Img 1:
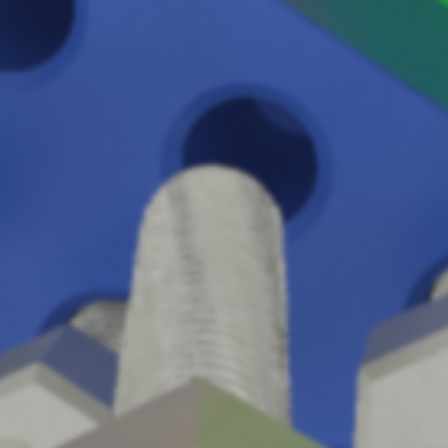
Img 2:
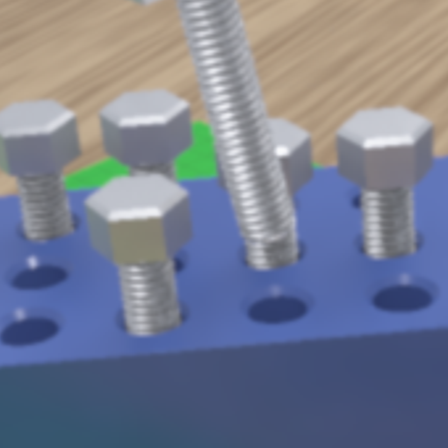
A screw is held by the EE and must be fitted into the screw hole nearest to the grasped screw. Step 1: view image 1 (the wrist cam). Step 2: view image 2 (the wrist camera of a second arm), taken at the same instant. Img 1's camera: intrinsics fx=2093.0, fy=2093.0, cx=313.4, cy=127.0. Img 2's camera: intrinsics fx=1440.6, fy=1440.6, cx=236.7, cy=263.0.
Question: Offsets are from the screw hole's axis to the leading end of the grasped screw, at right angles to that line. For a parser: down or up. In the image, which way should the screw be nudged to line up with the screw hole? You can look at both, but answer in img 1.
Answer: up
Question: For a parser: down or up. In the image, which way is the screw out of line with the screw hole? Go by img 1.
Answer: down
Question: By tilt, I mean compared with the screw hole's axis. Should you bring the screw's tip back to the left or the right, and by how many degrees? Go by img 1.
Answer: The right, 9°
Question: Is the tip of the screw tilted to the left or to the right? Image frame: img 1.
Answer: The tip is tilted to the left.
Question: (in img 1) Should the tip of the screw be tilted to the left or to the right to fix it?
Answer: The tip should be tilted to the right.
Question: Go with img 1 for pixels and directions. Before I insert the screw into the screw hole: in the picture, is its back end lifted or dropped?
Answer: Dropped
